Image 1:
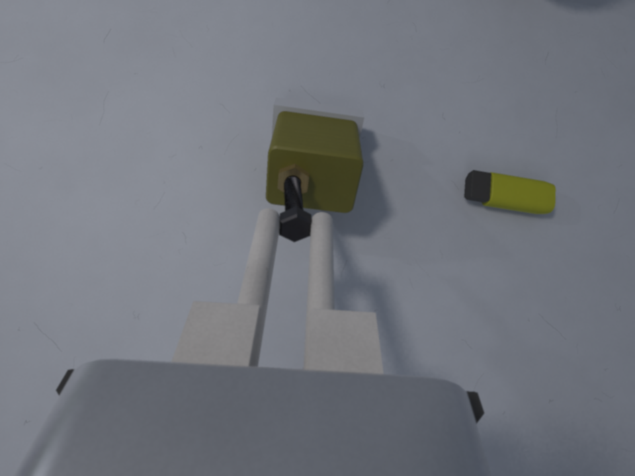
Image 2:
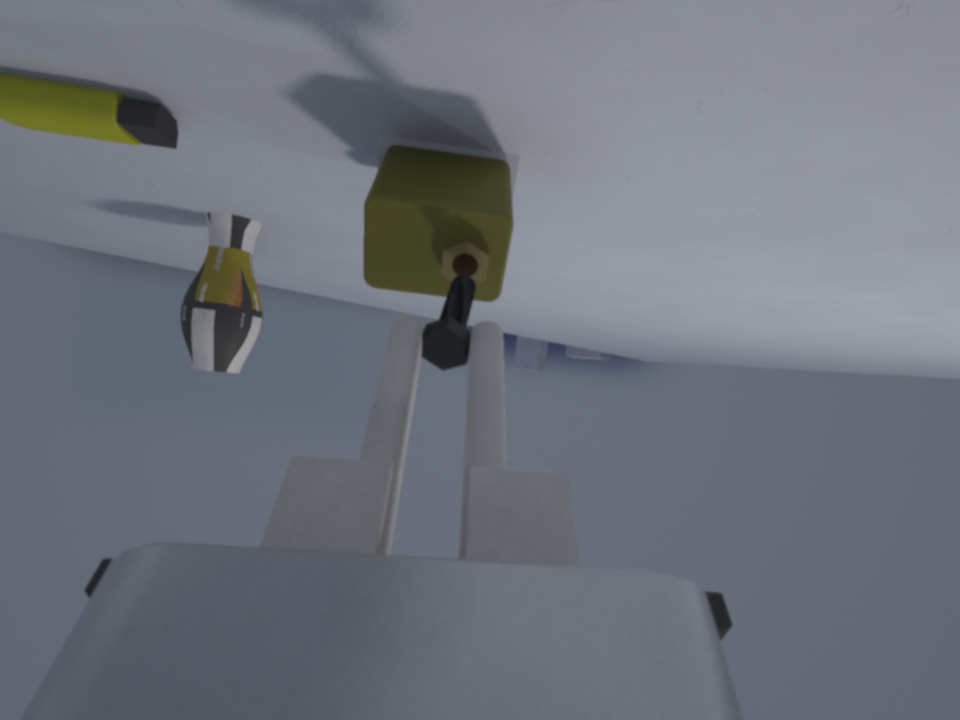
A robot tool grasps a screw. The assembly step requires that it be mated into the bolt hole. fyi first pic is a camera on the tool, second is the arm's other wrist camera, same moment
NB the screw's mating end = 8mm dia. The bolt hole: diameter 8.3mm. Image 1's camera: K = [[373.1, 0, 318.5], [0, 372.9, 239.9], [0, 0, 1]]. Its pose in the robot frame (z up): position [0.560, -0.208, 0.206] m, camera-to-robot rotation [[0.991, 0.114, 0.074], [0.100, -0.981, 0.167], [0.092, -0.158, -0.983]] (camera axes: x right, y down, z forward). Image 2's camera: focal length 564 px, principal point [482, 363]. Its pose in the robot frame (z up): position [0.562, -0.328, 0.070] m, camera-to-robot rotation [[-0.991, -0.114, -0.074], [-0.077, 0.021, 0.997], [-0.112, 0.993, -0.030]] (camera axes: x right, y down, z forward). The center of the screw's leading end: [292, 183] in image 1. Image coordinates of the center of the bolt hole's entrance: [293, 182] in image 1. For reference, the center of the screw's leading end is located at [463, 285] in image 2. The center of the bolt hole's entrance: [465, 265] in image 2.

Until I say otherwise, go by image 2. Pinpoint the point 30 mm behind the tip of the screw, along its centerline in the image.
[446, 343]

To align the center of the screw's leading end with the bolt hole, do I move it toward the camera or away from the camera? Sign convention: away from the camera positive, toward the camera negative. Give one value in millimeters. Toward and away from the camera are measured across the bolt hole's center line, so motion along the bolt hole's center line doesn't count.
-3.3

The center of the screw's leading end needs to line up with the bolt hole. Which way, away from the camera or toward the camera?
Toward

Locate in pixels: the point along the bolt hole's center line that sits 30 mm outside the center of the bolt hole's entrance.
[460, 321]

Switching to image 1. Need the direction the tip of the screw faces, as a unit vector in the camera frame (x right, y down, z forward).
[-0.09, -0.65, 0.76]

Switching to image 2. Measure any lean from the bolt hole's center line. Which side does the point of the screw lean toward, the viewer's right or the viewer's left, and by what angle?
The viewer's right, 6.4°

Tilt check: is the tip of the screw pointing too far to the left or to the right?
right

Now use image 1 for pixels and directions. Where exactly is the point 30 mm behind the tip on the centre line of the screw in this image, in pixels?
[295, 223]

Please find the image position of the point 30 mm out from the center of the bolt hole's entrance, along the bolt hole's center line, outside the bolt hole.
[288, 220]

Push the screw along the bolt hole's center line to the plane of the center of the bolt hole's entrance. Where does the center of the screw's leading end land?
[293, 176]

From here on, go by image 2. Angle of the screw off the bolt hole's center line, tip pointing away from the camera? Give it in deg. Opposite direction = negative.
0.6

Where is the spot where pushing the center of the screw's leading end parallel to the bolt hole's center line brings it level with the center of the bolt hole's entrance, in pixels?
[464, 274]

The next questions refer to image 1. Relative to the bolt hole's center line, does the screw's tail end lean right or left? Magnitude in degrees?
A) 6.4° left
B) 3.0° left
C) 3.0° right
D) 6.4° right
D

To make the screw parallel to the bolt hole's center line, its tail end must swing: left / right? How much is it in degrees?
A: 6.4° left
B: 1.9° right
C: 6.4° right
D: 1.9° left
A
